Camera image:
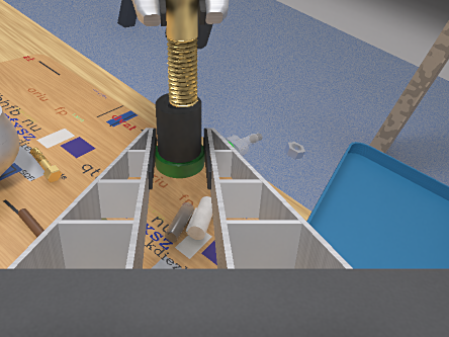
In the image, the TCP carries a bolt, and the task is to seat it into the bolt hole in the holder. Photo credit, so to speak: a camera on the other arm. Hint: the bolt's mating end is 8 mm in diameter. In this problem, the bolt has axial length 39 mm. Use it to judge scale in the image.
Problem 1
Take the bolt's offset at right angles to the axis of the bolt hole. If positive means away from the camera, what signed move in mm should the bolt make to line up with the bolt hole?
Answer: +45 mm

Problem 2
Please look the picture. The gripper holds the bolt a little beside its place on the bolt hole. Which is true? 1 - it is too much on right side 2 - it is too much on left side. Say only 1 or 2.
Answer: 1
